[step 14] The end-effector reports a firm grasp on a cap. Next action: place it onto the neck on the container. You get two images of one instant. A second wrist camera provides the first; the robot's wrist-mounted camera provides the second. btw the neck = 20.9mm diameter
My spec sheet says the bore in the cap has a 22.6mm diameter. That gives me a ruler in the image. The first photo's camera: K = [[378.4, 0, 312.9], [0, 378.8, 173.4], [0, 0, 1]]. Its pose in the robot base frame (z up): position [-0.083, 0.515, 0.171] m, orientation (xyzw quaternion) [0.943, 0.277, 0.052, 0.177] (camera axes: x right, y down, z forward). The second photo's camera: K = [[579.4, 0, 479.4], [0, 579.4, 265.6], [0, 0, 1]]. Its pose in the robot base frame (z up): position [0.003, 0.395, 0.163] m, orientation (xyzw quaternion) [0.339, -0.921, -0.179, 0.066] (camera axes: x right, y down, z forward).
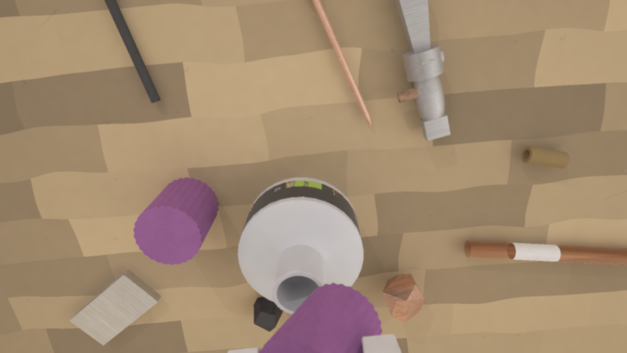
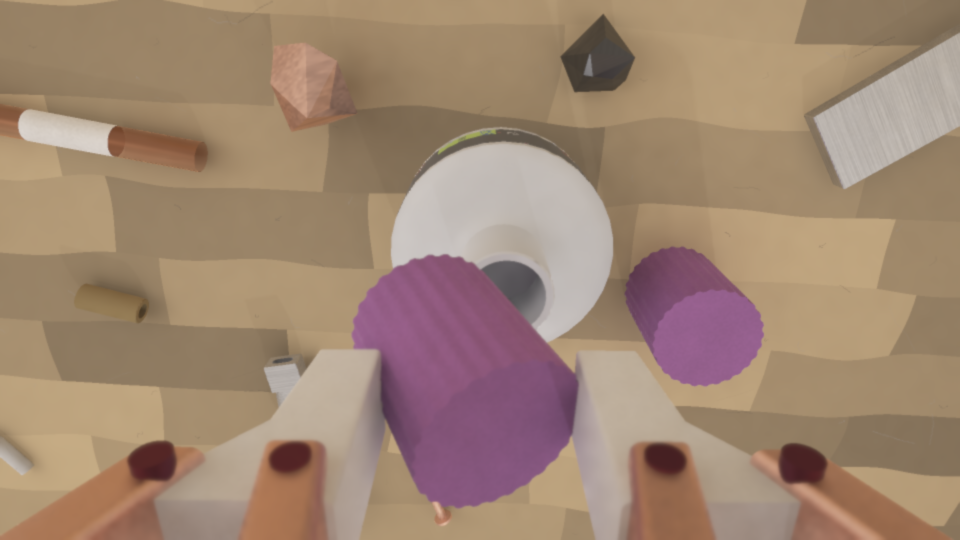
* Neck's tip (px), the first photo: x=298, y=294
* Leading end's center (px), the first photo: x=342, y=320
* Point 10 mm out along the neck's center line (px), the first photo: x=297, y=312
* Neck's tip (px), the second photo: x=506, y=297
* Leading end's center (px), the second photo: x=425, y=320
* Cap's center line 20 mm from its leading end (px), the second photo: x=470, y=388
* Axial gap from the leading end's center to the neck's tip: 14.2 mm
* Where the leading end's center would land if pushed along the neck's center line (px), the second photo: x=431, y=289
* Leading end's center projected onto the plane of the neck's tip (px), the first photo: x=340, y=293
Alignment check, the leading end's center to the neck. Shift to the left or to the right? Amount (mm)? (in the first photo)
Left, 16.0 mm
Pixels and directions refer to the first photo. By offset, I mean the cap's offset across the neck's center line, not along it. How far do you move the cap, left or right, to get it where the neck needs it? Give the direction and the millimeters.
16.0 mm left
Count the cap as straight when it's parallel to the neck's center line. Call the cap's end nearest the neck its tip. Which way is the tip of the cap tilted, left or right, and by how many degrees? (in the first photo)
Right, 27 degrees
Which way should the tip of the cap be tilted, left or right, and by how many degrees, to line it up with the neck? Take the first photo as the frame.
Left, 27 degrees
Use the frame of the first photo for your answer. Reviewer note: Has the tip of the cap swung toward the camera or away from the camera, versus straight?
The tip has swung 7° away from the camera.
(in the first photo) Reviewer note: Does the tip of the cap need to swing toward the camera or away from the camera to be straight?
The tip needs to swing 7° toward the camera.
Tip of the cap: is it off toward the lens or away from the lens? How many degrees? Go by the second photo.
Toward the lens, 9°
